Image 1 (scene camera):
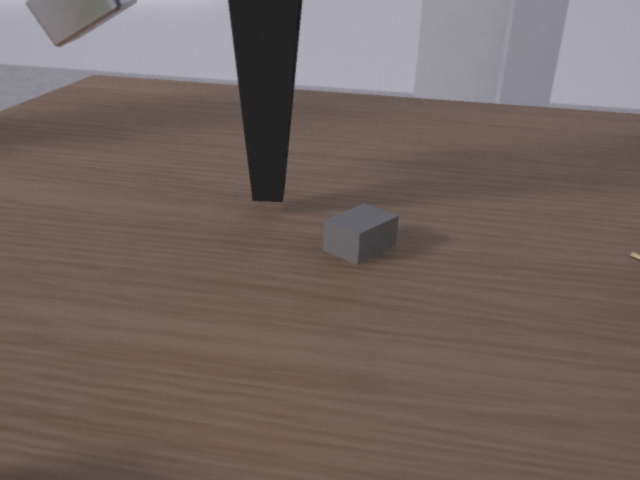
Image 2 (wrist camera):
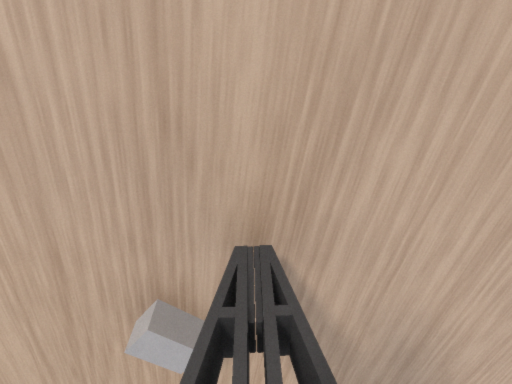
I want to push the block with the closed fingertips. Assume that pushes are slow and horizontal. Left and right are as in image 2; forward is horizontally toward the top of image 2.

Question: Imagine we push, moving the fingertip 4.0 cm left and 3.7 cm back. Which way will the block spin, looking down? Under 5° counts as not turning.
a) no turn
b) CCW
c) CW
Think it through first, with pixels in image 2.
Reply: The push goes from (253, 260) to (162, 324).
In image 2, it goes mostly left.
The center of mass is at (169, 337).
The push's line passes above the center of mass.
Pushing left, above the center of mass, turns it counterclockwise.
Answer: b

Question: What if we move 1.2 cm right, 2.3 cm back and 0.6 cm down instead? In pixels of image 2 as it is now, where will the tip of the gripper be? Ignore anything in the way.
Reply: (280, 288)

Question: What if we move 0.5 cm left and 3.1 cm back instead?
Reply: (241, 314)

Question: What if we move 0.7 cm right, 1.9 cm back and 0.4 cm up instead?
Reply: (271, 302)
